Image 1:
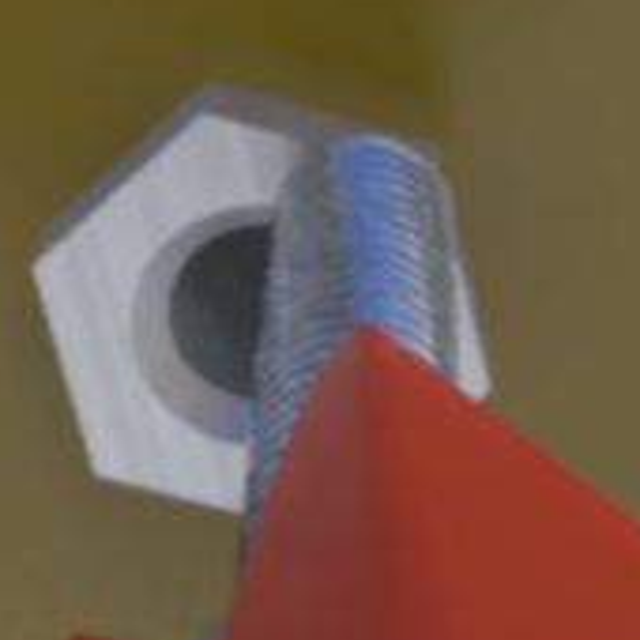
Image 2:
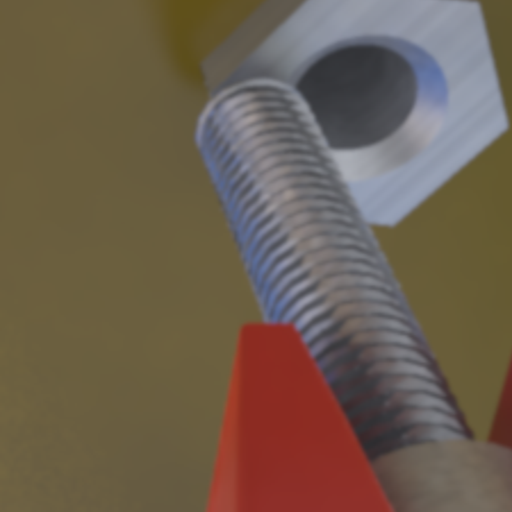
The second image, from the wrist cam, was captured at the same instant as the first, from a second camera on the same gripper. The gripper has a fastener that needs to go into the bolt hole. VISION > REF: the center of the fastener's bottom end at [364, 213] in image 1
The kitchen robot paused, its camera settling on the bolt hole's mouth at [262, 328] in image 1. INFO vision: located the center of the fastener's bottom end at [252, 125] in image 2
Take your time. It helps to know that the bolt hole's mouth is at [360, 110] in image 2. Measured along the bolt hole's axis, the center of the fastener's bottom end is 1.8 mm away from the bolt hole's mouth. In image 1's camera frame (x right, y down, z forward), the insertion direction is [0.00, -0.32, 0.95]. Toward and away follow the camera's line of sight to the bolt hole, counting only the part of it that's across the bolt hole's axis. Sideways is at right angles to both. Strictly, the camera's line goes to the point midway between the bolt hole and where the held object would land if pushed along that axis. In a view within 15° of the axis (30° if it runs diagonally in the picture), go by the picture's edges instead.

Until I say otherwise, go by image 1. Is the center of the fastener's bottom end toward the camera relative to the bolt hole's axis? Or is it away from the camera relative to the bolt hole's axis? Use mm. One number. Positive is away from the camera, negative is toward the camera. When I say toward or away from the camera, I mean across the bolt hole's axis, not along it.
-8.1
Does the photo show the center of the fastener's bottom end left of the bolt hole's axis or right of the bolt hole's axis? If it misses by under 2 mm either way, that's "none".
right
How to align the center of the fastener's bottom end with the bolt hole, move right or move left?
left
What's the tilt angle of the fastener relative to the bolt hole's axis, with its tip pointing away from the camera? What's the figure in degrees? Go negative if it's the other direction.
-1
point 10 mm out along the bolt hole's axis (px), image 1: [254, 411]
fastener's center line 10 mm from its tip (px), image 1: [361, 295]
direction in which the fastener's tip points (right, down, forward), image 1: [0.00, -0.34, 0.94]
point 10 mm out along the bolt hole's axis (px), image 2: [391, 173]
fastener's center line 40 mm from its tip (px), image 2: [385, 428]
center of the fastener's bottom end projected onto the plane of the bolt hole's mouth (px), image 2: [248, 114]
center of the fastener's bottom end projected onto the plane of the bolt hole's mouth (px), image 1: [364, 200]
